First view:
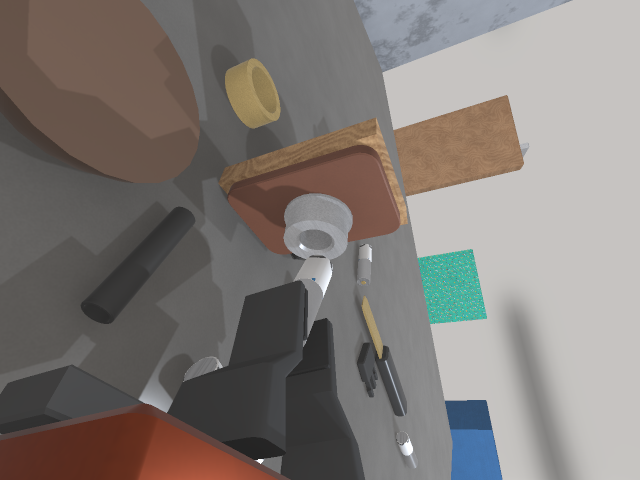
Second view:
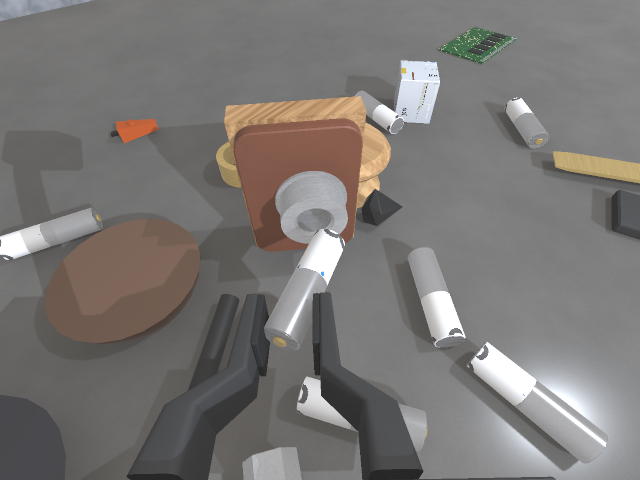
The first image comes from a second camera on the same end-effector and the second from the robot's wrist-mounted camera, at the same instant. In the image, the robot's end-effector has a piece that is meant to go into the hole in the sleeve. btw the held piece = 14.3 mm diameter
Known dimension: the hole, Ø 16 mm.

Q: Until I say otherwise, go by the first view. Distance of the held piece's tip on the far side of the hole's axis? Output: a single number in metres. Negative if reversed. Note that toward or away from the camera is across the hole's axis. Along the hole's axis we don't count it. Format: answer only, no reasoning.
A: 0.0046
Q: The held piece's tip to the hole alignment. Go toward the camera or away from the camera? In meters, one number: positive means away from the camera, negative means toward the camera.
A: -0.0046
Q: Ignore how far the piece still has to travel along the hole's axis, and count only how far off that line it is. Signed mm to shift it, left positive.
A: 3.1 mm
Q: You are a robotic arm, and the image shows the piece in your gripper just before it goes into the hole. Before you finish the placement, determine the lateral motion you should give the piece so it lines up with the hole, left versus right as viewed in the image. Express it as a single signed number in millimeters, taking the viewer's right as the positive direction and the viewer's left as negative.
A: -3.1 mm
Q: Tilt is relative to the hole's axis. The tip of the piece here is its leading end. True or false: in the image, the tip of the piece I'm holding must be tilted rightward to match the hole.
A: False
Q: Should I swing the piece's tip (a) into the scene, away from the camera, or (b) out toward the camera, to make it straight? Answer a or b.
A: b
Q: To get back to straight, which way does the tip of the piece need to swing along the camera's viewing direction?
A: Toward the camera
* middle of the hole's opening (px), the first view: (315, 242)
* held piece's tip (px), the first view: (318, 267)
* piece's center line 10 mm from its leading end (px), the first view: (313, 278)
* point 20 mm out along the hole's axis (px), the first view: (310, 276)
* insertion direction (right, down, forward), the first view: [0.09, -0.77, 0.63]
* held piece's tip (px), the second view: (329, 240)
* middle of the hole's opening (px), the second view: (314, 222)
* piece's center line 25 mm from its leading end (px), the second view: (307, 284)
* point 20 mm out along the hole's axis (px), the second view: (319, 257)
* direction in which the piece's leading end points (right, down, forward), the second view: [0.36, -0.69, 0.63]
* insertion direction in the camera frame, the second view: [-0.11, -0.77, 0.63]
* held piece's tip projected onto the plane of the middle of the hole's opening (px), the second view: (326, 220)
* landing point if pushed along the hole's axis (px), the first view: (320, 248)
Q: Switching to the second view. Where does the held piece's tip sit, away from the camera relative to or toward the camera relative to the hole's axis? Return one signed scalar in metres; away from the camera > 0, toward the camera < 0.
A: 0.0000
